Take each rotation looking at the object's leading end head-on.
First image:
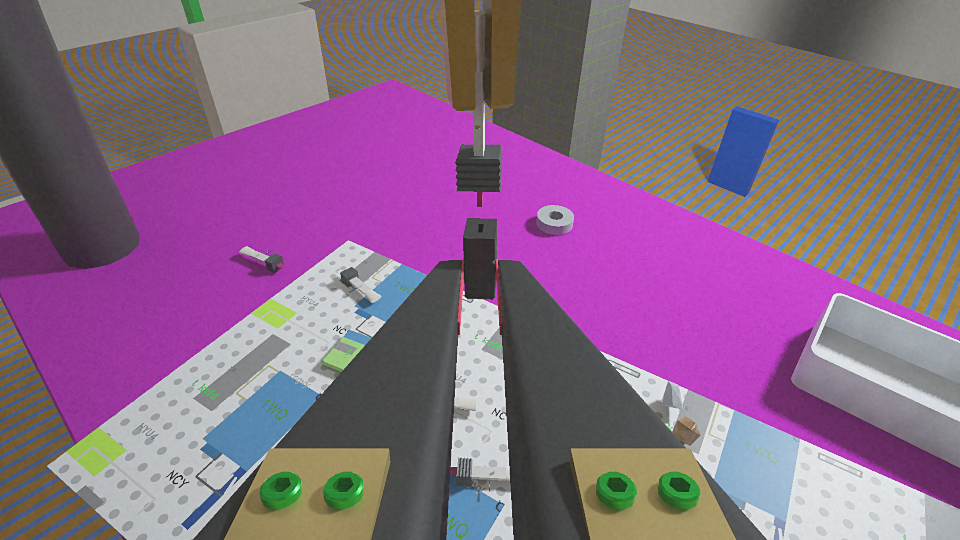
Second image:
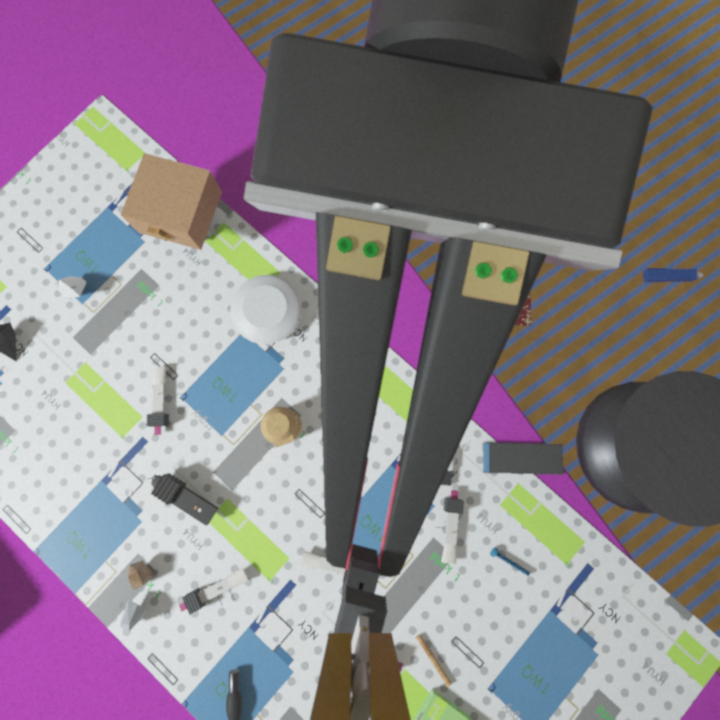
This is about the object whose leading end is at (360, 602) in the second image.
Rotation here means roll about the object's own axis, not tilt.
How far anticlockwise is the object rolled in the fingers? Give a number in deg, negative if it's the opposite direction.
+15

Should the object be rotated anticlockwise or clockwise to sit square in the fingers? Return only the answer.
clockwise
